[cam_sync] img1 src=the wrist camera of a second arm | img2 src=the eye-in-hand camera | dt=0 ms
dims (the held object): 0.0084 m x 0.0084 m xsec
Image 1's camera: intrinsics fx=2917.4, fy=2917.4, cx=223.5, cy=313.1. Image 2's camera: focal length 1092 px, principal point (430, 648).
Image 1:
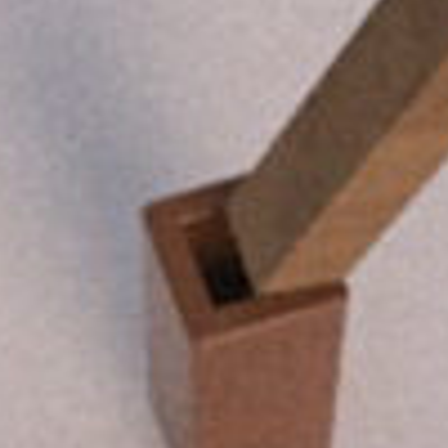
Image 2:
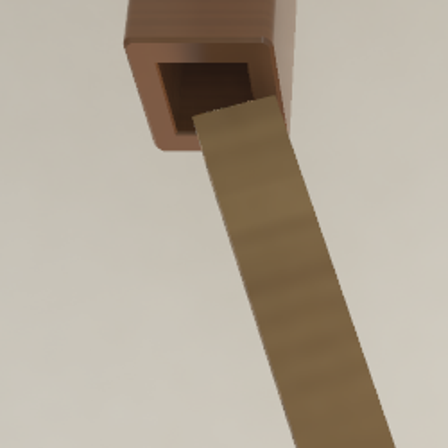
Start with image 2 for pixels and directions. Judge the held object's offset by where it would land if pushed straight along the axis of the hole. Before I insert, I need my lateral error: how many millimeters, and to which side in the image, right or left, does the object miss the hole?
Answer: 3.1 mm, right

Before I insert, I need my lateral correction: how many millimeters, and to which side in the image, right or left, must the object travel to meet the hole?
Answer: 3.1 mm, left

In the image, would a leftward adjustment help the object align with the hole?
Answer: Yes

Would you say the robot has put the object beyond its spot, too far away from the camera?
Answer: Yes

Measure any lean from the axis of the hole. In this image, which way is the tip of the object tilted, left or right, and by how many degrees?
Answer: Left, 19 degrees

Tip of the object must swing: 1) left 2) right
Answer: 2

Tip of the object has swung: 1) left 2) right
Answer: 1
